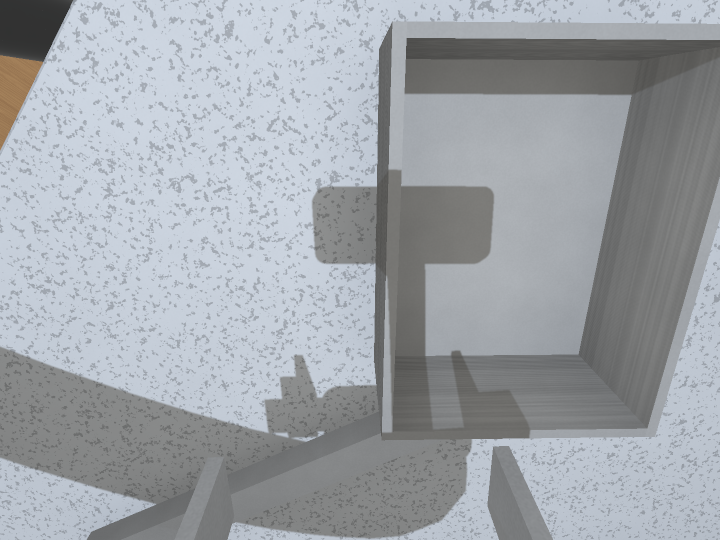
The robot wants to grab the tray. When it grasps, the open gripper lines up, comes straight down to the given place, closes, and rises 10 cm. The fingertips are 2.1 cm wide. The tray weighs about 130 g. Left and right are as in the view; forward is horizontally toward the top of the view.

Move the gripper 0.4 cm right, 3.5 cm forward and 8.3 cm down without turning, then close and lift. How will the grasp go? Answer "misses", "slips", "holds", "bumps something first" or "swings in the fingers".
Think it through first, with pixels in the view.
Open fingertips: (282, 261) and (448, 255)
Their height above the table: 1.8 cm
Way in: clear.
The fingers overlap it by 3.9 cm from their tips.
Width at the pads: 0.4 cm
Once gripped, the pads press on it head-on.
Weight: about 130 g
Center of mass: (510, 236), 5.2 cm horizontally from the middle of where it's gripped
The pads can hold that.
Answer: holds

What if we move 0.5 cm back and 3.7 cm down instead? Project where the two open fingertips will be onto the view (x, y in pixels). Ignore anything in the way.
(258, 410) and (456, 402)

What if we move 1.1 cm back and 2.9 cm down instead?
(255, 439) and (460, 431)

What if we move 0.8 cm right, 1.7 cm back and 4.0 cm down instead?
(285, 432) and (473, 425)

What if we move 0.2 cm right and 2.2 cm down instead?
(254, 428) and (474, 420)
